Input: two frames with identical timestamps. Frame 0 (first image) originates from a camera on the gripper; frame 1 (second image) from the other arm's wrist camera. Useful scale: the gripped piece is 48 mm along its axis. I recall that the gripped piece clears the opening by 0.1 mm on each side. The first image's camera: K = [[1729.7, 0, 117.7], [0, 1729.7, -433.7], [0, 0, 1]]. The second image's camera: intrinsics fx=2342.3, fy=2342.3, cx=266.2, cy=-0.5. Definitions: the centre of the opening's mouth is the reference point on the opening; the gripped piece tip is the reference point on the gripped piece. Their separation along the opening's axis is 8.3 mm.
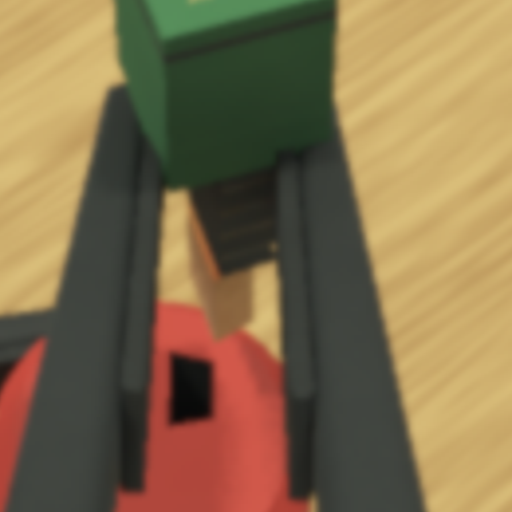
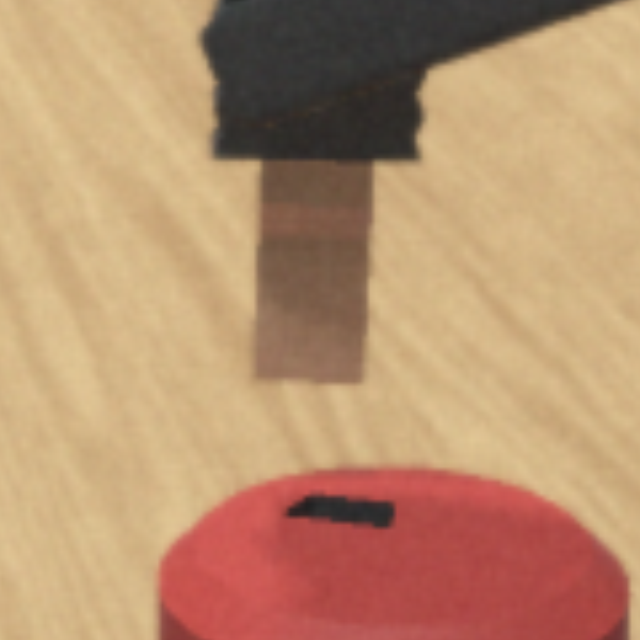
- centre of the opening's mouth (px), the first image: [191, 389]
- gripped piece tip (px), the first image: [222, 303]
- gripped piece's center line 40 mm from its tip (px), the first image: [220, 19]
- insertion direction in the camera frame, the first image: [0.03, 0.84, 0.54]
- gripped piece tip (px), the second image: [306, 372]
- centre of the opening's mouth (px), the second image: [344, 509]
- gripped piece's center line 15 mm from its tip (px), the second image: [315, 159]
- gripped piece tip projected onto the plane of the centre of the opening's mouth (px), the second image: [305, 488]
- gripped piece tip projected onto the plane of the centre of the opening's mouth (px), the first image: [221, 355]
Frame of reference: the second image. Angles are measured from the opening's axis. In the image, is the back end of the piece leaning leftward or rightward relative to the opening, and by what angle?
Rightward, 1.9°
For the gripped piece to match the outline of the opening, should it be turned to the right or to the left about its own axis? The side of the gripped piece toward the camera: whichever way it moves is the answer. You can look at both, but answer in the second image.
left
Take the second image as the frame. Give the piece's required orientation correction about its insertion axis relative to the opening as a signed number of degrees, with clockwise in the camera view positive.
20.2°
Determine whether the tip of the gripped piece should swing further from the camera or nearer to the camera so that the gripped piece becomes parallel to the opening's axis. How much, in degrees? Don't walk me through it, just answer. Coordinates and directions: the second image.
nearer, 1.1°
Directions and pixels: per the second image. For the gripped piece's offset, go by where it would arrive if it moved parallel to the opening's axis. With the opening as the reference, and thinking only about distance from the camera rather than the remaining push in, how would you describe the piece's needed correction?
Closer to the camera
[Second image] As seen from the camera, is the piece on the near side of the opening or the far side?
far
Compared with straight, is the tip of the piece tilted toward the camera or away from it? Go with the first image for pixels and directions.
The tip is tilted 2.1° away from the camera.
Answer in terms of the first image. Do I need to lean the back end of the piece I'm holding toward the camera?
No.
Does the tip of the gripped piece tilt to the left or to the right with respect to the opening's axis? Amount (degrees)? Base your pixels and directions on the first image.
right, 0.6°
